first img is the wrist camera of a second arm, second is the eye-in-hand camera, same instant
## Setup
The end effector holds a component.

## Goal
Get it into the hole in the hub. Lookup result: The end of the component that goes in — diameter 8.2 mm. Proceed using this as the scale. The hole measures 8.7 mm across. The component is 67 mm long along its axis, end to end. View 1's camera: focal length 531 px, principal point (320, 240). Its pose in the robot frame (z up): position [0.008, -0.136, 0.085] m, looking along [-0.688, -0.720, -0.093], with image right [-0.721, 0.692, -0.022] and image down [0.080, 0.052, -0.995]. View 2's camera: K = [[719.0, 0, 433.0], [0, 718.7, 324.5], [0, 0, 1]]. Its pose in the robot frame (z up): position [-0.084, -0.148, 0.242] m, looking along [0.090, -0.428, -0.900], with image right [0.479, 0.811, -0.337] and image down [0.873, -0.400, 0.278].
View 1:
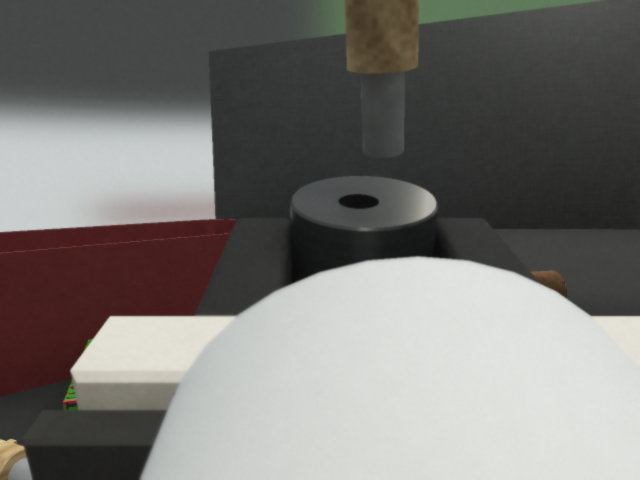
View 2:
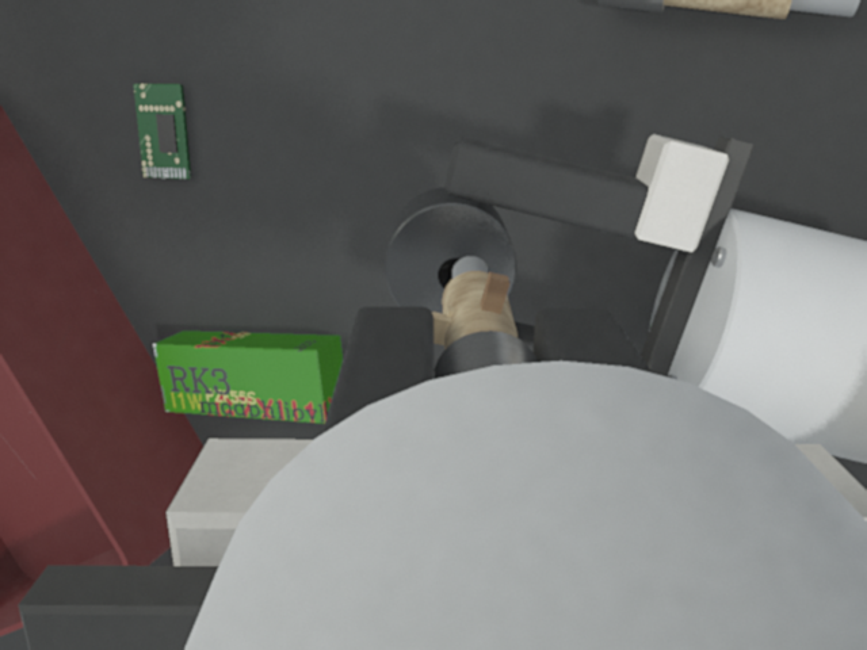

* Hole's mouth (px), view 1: (358, 201)
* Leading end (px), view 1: (383, 151)
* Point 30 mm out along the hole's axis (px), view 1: (363, 51)
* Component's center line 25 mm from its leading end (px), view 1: (381, 16)
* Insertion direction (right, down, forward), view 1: [0.00, 0.90, 0.43]
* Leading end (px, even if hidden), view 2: (470, 273)
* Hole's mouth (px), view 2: (455, 275)
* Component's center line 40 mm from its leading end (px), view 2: (482, 354)
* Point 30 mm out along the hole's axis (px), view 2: (460, 318)
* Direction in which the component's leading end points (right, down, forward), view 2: [-0.01, -0.41, 0.91]
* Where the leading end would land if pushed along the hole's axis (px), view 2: (468, 259)
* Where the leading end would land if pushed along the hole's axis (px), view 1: (380, 204)

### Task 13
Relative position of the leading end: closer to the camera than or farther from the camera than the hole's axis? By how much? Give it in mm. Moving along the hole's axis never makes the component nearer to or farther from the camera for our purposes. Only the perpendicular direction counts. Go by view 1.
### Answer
Closer, 1.5 mm

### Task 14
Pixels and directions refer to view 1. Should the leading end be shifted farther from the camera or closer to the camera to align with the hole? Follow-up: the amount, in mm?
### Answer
Farther, 1.5 mm

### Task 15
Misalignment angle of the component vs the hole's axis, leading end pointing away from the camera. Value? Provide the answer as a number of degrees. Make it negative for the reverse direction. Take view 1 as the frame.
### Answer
1.4

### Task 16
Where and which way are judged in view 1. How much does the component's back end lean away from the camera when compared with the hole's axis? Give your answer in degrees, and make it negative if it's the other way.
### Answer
-1.4

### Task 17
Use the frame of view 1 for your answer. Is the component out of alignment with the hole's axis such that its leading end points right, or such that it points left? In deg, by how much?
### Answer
Right, 3.6 deg

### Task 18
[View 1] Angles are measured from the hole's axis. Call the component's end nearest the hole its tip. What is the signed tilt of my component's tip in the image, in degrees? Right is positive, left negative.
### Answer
3.6°
